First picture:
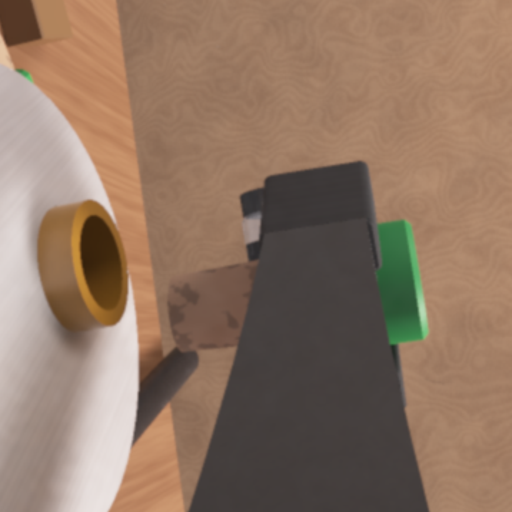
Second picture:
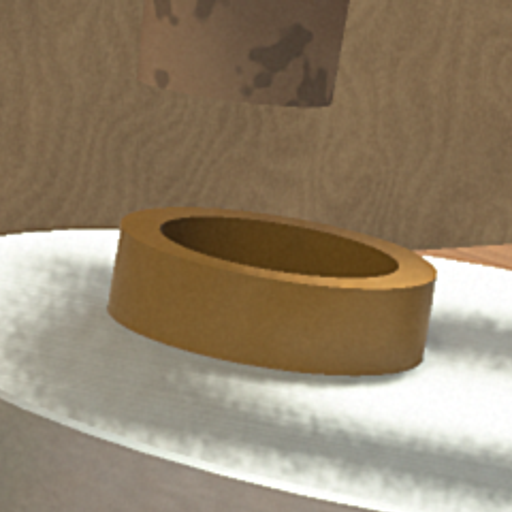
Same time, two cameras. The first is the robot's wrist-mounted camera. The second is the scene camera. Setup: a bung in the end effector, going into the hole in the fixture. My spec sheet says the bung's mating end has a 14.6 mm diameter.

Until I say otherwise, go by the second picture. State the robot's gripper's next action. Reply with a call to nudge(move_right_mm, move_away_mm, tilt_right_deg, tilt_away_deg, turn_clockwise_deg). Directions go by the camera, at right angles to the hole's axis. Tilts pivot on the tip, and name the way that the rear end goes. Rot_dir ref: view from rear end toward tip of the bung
nudge(4.6, -16.1, 2, -4, 0)
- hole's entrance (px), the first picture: (102, 262)
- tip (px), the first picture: (179, 313)
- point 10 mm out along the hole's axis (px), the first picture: (160, 250)
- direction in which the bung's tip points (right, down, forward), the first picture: [-0.98, 0.16, 0.10]
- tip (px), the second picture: (234, 91)
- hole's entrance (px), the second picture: (279, 246)
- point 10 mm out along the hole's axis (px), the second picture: (305, 93)
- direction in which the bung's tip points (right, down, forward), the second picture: [-0.13, 0.97, 0.22]
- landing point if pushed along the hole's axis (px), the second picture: (218, 188)
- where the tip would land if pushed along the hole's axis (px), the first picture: (142, 320)
